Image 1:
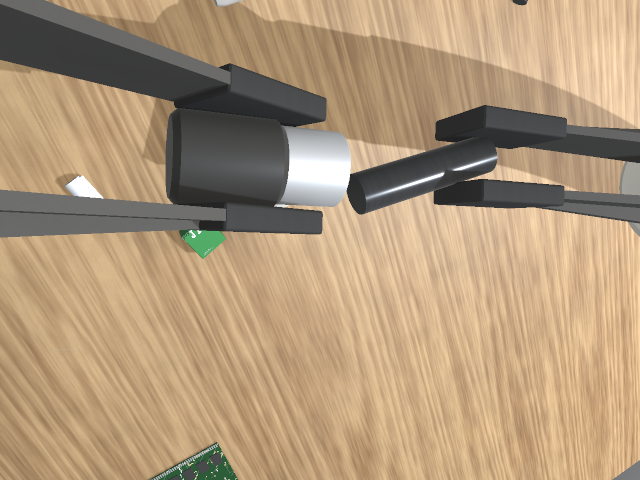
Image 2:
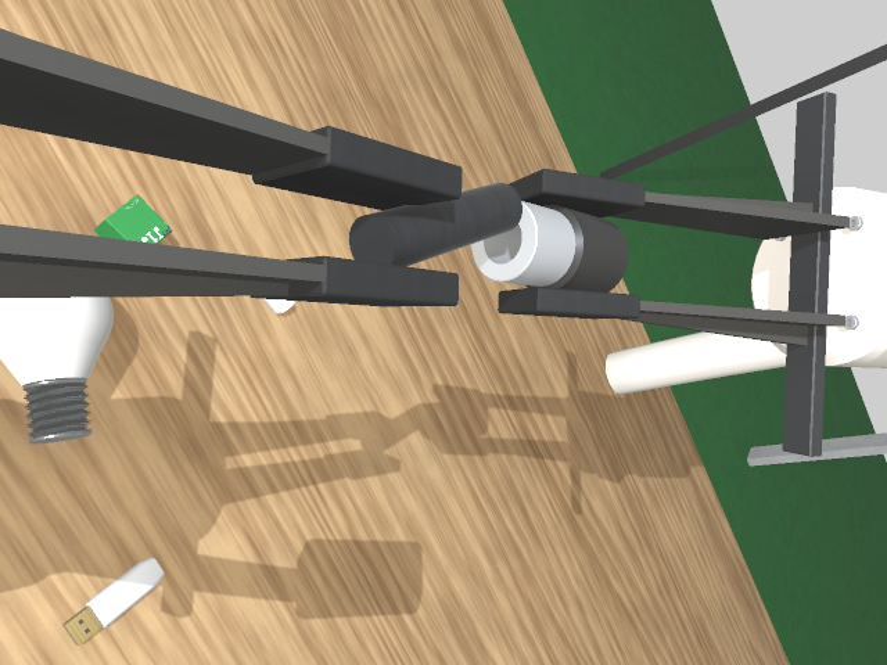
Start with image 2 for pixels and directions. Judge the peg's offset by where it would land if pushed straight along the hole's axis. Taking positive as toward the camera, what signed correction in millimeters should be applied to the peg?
-2 mm
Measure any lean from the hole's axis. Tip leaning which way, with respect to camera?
Away from the camera.
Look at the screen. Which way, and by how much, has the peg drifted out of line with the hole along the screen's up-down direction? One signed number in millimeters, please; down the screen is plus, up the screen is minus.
-8 mm
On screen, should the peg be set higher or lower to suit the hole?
lower
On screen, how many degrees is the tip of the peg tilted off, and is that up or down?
17°, up
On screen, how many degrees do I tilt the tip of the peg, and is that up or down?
17°, down
